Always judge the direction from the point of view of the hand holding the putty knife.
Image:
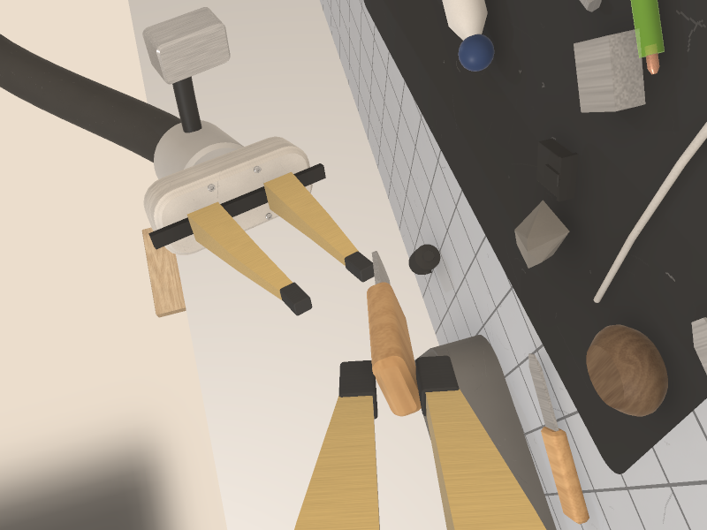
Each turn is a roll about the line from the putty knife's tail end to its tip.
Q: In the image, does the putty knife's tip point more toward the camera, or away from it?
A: Away

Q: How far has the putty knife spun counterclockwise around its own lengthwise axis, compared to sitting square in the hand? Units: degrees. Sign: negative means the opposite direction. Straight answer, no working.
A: +20
